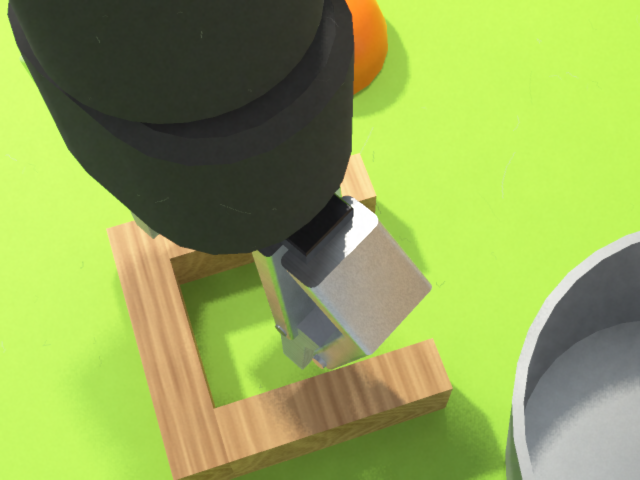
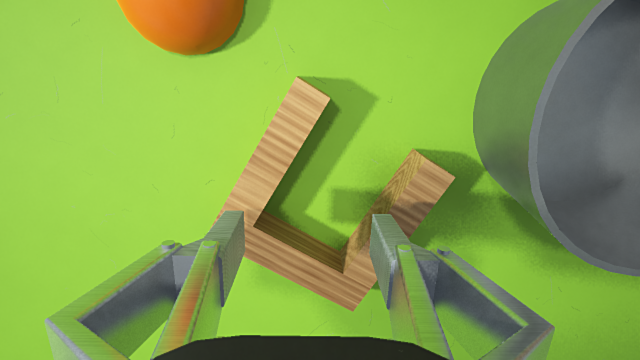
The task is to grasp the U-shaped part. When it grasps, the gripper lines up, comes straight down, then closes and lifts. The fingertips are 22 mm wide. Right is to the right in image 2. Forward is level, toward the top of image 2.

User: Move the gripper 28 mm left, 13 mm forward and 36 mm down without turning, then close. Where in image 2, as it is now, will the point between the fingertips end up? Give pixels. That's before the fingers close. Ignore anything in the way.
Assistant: (260, 185)

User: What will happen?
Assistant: It's held firmly, and lifts cleanly.

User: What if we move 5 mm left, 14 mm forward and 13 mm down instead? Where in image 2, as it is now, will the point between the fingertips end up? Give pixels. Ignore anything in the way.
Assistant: (298, 196)

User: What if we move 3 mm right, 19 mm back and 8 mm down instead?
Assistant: (313, 257)

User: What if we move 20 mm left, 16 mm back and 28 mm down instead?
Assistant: (274, 235)
